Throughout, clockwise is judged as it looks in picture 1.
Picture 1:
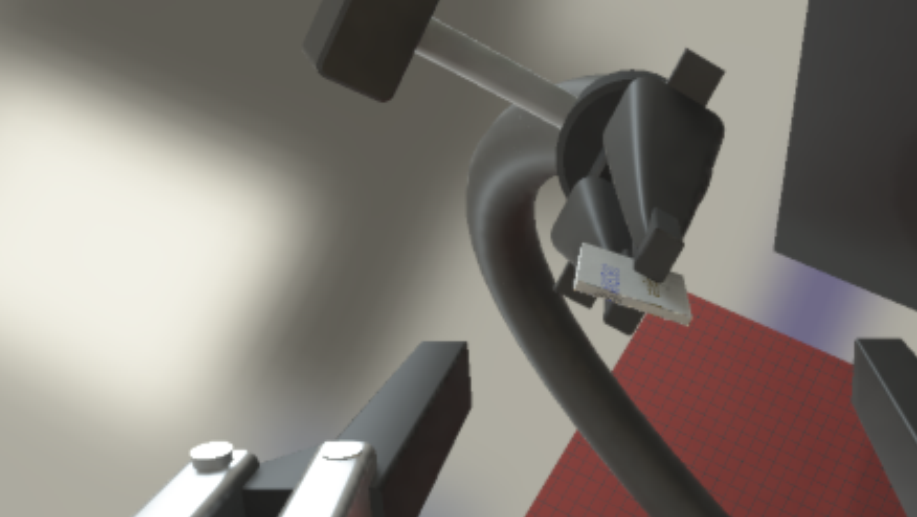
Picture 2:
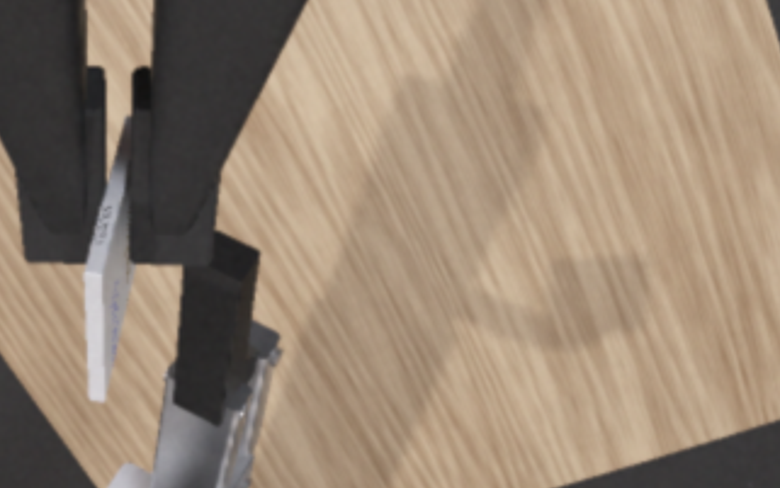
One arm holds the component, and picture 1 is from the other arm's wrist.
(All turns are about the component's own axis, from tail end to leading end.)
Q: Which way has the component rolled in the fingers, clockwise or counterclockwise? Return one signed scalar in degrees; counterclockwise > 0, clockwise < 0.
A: 10

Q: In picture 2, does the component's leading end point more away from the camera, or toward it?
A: away

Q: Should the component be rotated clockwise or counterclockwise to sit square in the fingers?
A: clockwise
